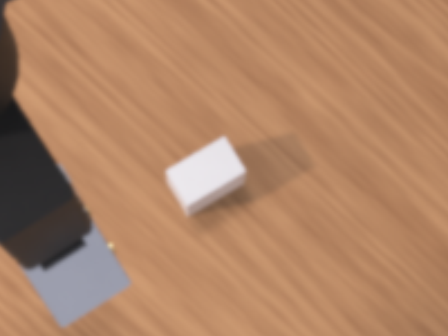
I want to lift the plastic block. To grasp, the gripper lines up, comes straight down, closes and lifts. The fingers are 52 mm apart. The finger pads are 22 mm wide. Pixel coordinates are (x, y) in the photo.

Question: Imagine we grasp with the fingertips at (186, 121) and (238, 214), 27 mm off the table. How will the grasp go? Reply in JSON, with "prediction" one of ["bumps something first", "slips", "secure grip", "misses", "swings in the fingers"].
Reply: {"prediction": "secure grip"}
